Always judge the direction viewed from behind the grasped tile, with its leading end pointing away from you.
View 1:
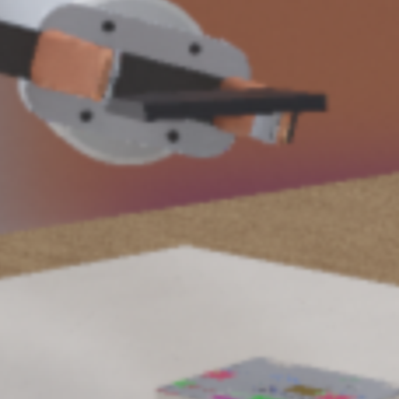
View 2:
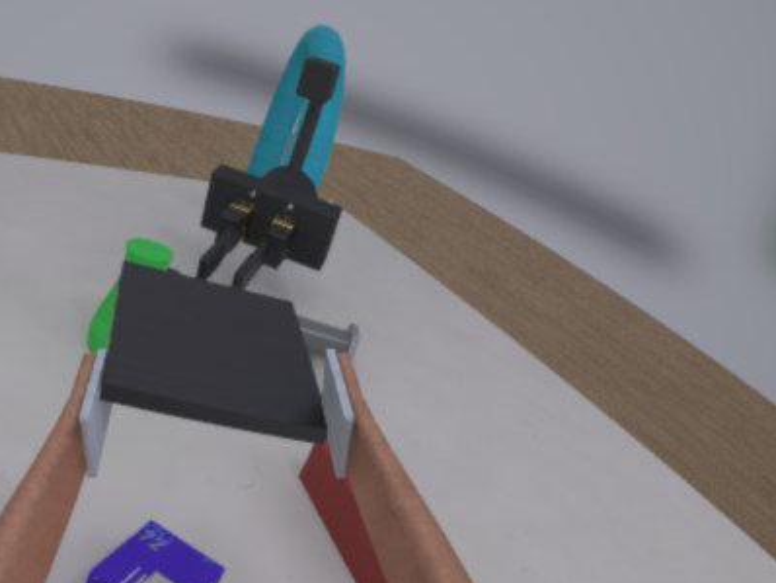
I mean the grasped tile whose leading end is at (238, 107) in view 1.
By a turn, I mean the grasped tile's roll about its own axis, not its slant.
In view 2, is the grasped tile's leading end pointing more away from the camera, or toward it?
Away

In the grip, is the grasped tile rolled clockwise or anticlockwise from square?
Clockwise
